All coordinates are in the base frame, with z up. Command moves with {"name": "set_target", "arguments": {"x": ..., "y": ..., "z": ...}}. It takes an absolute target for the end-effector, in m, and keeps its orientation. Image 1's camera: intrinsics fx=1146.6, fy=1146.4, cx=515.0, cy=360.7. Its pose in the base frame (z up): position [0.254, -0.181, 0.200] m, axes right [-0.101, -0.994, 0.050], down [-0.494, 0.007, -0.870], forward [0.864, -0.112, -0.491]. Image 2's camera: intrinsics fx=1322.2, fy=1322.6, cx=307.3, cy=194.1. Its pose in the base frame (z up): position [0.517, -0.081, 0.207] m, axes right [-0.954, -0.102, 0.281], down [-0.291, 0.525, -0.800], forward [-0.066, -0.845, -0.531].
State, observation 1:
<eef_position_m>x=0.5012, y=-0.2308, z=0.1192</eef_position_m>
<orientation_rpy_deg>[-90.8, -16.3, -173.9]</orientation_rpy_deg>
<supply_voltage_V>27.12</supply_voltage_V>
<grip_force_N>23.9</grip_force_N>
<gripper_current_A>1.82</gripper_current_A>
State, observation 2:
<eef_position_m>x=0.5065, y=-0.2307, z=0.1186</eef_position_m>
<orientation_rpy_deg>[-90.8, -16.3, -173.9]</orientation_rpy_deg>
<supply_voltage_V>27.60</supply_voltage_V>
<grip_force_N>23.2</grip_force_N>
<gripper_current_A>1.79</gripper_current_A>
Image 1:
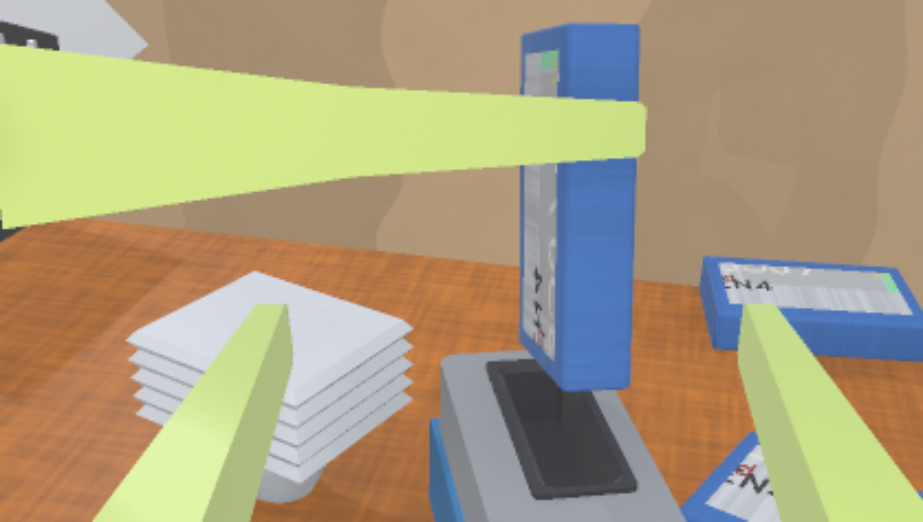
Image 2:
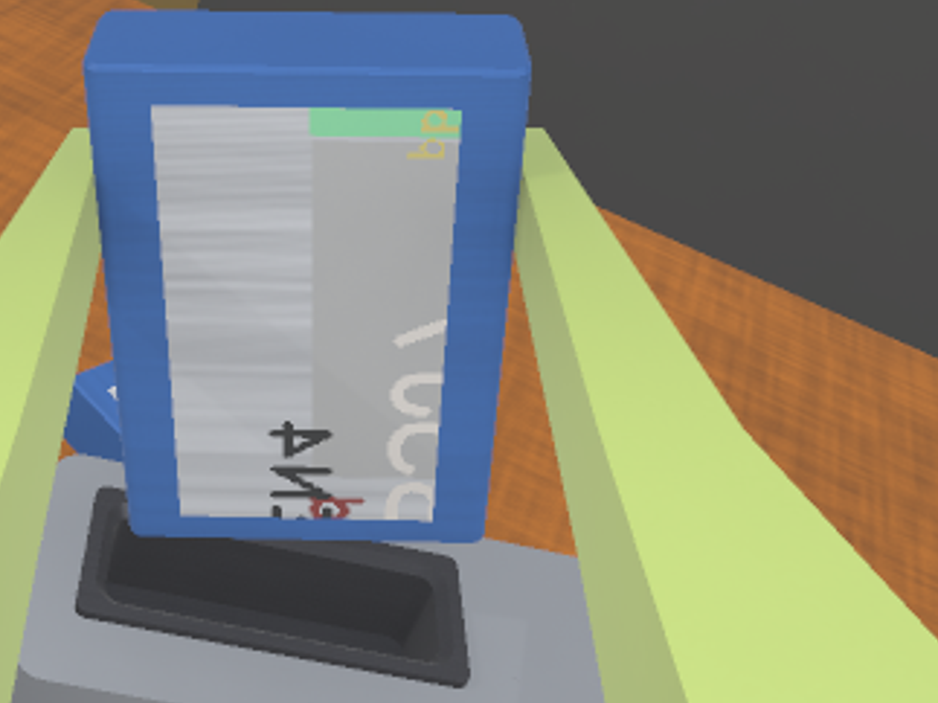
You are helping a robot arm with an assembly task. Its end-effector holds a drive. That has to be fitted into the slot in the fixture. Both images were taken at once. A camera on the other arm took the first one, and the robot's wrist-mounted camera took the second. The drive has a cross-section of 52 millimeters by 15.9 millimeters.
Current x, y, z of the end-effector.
x=0.5065, y=-0.2307, z=0.1186

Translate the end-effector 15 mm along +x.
{"name": "set_target", "arguments": {"x": 0.5215, "y": -0.2307, "z": 0.1186}}

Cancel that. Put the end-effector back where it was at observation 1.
{"name": "set_target", "arguments": {"x": 0.5012, "y": -0.2308, "z": 0.1192}}
